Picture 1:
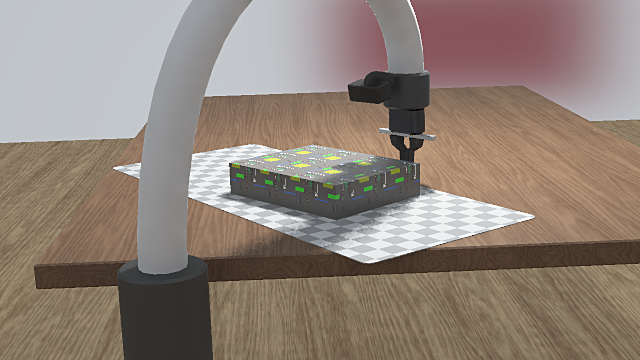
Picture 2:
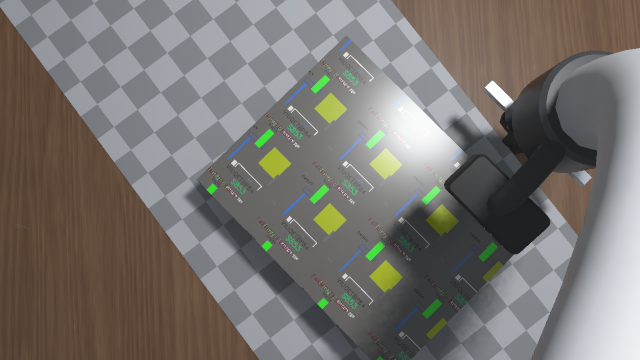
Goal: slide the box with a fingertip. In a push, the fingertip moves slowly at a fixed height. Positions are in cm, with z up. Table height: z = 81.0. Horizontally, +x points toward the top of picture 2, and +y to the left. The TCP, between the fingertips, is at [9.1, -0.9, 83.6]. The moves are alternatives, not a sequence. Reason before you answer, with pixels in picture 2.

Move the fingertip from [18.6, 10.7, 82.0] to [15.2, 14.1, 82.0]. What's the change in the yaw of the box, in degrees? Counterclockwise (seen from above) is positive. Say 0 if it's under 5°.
Center of mass: [365, 204]
Path: [365, 32] to [324, 72]
Looking along the push, its line passes 10.2 cm right of the center of mass.
Pushing on the right turns it counterclockwise.
Answer: 11

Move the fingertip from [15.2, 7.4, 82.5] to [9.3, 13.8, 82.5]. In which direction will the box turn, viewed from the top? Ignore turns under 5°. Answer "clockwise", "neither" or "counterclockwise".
Center of mass: [365, 204]
Path: [406, 70] to [328, 141]
Looking along the push, its line passes 5.8 cm right of the center of mass.
Pushing on the right turns it counterclockwise.
Answer: counterclockwise
